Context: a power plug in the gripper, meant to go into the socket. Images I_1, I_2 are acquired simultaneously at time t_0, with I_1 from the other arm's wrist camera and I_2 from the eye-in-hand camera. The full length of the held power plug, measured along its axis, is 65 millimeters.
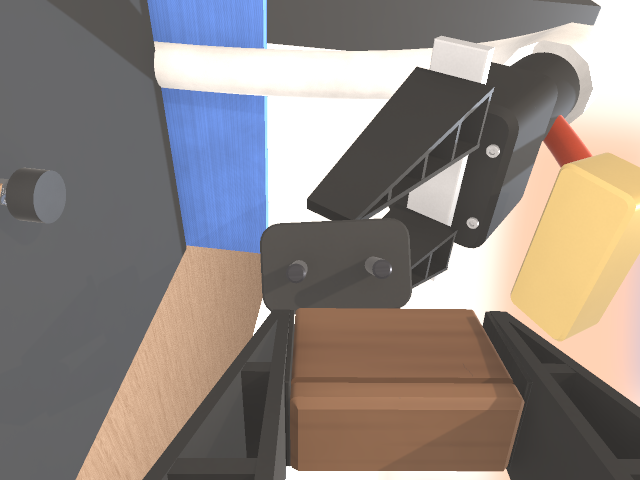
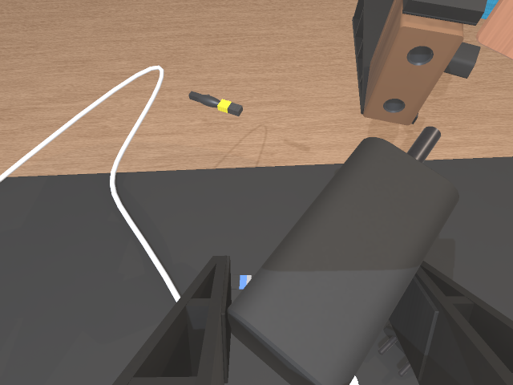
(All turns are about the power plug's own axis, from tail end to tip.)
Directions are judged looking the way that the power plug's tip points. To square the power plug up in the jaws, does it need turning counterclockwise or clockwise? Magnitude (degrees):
4.0° counterclockwise
